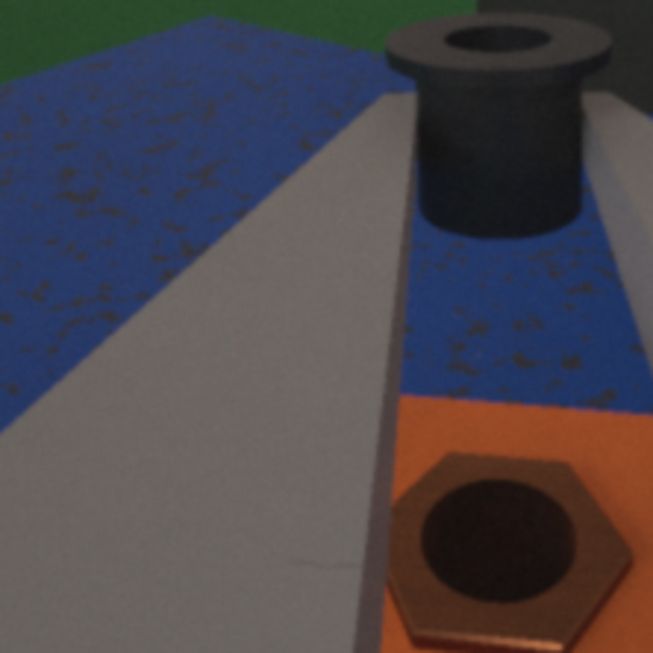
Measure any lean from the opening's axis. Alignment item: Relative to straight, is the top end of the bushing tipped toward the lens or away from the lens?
The top end is tipped 4° away from the lens.
